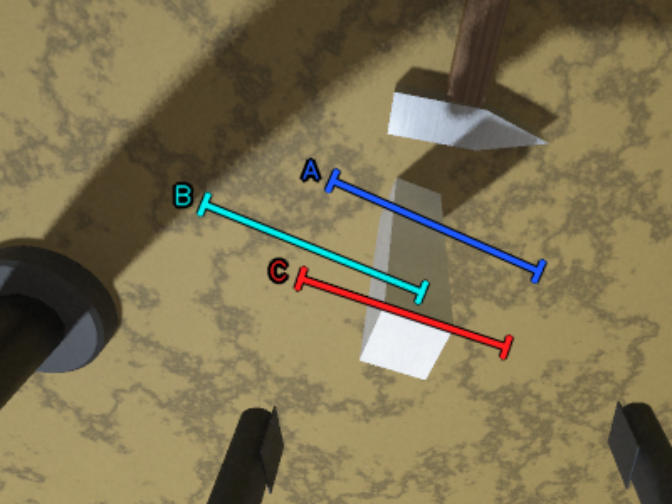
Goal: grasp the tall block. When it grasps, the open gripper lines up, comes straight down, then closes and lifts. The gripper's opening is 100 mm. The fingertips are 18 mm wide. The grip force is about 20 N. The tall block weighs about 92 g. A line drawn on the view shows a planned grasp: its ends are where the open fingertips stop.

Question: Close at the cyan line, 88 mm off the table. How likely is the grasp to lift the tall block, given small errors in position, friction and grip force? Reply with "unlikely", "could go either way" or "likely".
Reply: unlikely
